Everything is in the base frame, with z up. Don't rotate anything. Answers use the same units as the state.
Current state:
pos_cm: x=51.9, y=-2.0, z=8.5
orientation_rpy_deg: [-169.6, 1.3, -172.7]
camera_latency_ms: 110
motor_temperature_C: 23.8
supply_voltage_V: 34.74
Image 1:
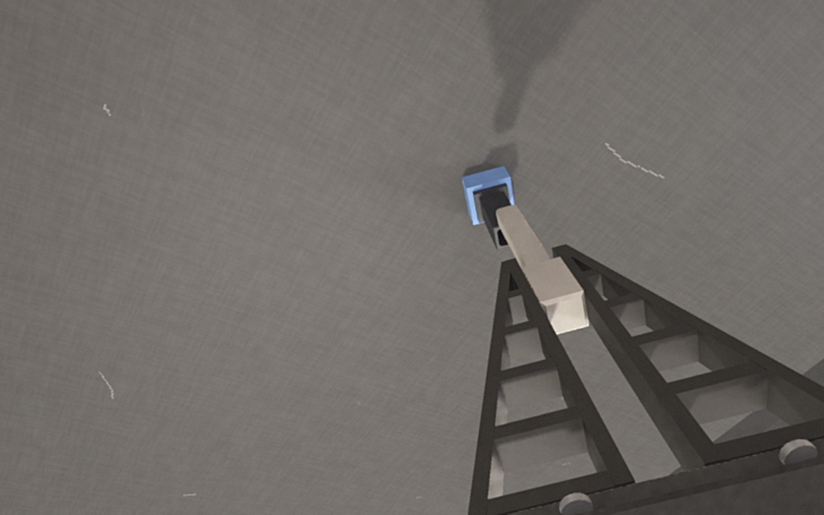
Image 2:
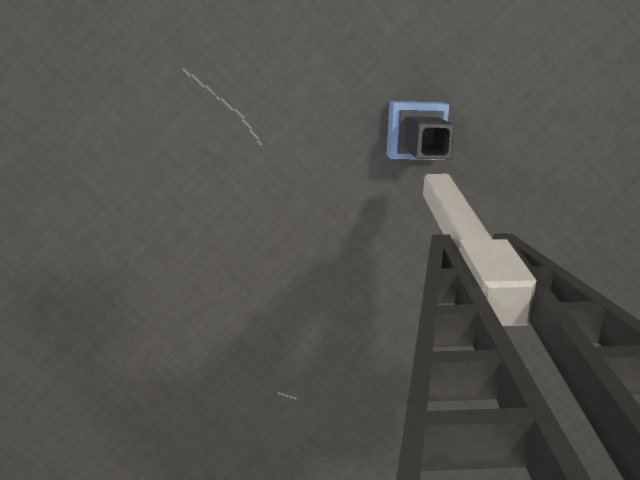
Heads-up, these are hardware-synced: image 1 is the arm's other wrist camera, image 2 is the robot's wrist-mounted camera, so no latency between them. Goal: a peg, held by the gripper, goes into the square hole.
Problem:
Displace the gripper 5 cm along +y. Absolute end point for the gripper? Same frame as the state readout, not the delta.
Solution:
x=51.9, y=3.0, z=8.5
